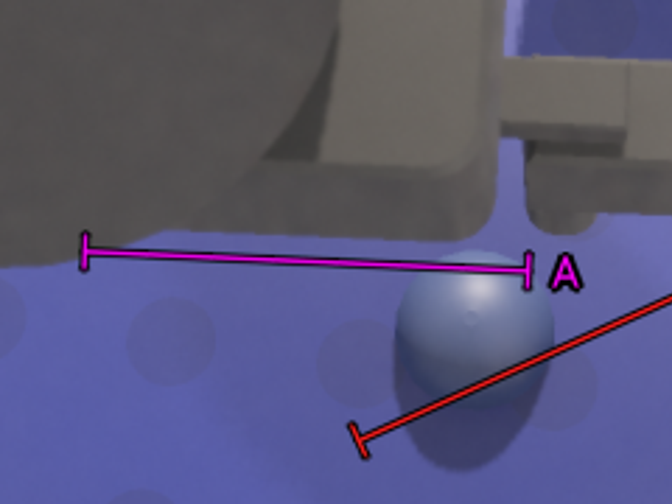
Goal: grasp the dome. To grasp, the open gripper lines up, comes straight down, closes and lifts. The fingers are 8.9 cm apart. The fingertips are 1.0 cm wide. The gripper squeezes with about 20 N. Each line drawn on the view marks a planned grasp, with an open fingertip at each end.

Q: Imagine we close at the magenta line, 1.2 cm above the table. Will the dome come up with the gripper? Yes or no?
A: No
